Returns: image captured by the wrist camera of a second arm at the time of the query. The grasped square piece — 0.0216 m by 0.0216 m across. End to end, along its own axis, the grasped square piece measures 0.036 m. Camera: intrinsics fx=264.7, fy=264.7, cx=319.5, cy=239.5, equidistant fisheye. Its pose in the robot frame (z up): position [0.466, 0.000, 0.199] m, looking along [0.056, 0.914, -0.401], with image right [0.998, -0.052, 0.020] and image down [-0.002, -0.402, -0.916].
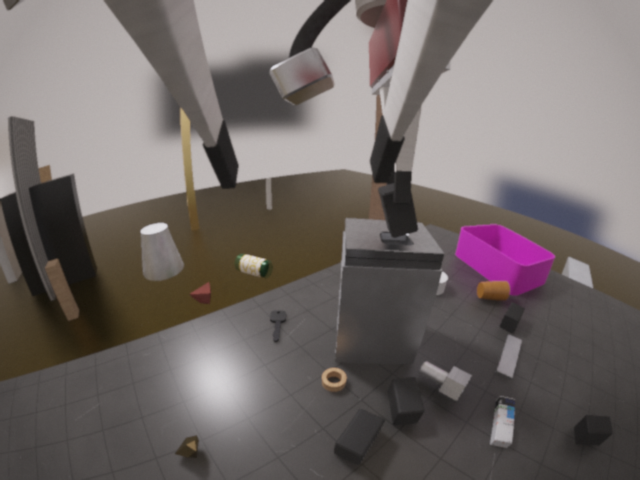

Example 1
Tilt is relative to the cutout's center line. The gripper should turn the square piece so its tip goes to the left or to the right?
So the tip goes to the left.
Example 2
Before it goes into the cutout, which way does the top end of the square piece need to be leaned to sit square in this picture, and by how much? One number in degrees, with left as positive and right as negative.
-18°
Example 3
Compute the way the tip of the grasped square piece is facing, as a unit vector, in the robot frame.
[0.33, -0.01, -0.95]
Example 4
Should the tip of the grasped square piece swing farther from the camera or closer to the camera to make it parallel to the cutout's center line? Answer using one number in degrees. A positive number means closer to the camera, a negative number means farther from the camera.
7
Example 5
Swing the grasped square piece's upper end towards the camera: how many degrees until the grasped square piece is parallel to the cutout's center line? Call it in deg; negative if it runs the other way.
-7
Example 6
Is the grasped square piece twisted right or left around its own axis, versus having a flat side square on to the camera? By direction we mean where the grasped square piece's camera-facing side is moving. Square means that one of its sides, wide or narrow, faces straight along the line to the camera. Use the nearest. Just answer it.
Right
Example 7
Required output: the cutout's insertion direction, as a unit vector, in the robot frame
[0.00, 0.00, -1.00]
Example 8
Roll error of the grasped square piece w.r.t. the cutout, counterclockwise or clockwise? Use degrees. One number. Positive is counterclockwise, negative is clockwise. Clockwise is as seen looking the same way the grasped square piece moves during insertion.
3
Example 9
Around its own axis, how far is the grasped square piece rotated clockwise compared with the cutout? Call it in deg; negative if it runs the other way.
-3
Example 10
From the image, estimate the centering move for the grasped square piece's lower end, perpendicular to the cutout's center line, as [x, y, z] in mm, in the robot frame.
[-3.8, 2.1, 0.0]
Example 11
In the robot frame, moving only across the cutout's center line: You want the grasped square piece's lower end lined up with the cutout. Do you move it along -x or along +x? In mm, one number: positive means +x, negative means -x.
-4
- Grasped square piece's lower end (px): (402, 229)
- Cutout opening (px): (395, 238)
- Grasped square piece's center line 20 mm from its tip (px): (397, 206)
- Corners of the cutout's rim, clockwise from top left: (379, 231), (407, 233), (413, 245), (382, 243)
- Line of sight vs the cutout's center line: 68 degrees
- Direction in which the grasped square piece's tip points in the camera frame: [0.31, 0.87, 0.39]
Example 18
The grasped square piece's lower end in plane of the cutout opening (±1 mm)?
No
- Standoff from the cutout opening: 8 mm
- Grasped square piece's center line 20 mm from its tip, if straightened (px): (405, 205)
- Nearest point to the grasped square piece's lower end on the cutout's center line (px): (397, 228)
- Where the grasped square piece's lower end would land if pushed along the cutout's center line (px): (401, 239)
